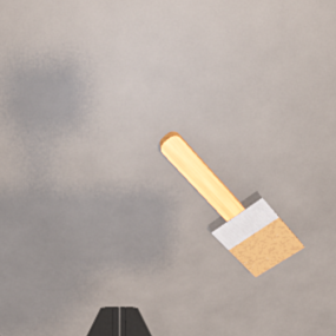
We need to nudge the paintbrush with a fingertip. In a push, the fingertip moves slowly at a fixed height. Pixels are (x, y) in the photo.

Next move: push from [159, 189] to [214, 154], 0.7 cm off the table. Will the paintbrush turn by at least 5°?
Yes
